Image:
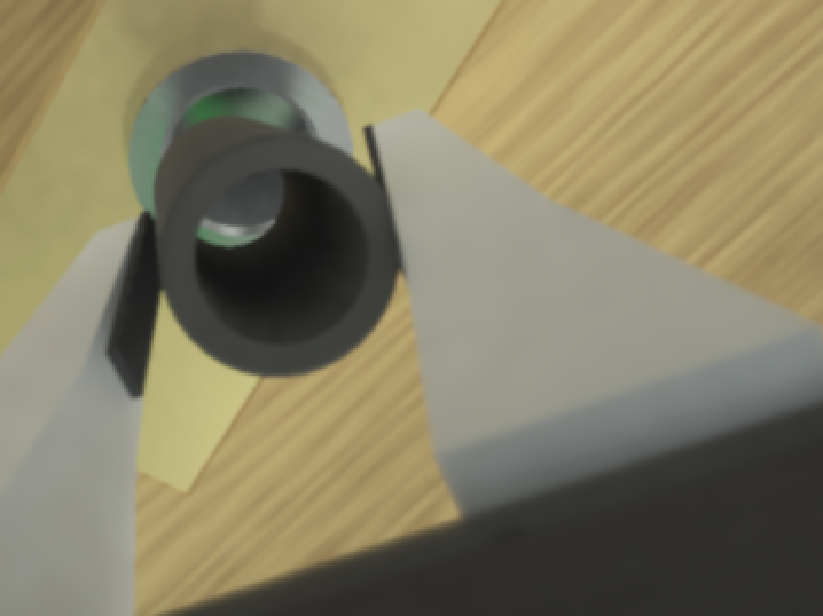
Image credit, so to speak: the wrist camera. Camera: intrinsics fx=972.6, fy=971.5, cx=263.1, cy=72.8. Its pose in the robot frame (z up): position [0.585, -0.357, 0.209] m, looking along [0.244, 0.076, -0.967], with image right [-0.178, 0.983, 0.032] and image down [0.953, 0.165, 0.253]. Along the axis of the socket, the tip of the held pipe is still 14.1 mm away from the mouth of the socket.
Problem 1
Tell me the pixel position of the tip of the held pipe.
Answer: (229, 191)

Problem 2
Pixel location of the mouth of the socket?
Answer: (241, 160)

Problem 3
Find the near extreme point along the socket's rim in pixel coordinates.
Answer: (240, 89)

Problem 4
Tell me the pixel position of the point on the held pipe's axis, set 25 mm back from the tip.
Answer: (248, 214)

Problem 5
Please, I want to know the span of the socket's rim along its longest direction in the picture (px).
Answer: 149

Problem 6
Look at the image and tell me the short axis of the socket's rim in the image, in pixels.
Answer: 139

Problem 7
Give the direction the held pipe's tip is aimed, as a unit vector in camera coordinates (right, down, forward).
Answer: [-0.12, 0.01, 0.99]

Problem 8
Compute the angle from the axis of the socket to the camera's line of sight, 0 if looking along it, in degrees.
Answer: 20

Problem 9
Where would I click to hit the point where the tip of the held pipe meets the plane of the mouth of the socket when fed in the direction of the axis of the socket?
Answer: (230, 158)

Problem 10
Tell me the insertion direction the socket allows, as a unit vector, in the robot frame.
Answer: [0.00, 0.00, -1.00]

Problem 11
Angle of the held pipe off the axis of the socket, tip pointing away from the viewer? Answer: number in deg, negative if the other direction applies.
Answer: 15

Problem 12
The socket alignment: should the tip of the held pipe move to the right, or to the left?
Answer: right

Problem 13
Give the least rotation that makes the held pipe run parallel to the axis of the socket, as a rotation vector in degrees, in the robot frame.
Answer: [2, 16, 0]

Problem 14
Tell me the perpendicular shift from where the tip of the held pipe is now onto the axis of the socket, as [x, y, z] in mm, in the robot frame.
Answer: [0.1, 1.9, 0.0]

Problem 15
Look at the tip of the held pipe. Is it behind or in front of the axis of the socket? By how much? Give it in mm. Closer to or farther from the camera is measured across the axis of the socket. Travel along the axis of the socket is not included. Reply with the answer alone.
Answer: 0.5 mm in front

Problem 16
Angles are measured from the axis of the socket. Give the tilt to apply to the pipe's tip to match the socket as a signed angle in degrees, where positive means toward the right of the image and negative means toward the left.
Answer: +5°

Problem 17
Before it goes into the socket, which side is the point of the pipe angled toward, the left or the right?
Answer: It's angled toward the left.

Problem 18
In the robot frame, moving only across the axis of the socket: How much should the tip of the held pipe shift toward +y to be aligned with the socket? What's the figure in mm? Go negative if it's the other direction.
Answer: 1.9
